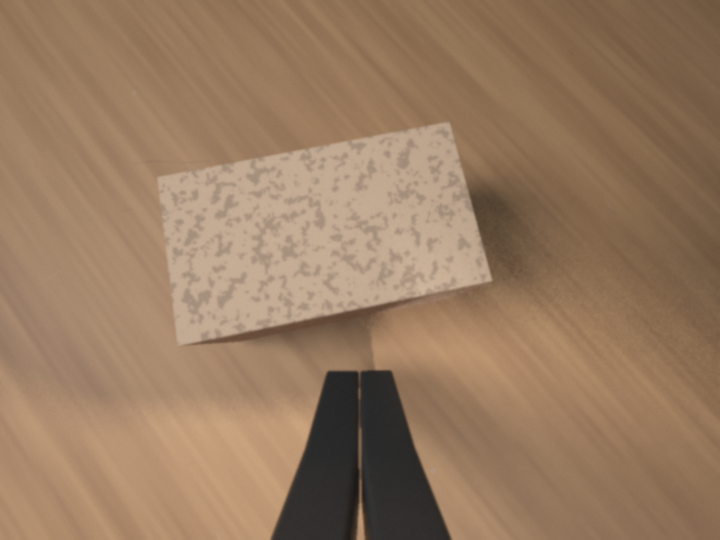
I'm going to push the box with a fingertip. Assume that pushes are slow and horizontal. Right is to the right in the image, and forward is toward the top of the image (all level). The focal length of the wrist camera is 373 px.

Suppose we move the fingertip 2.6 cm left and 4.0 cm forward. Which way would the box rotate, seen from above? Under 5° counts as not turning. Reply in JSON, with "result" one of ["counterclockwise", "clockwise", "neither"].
{"result": "clockwise"}
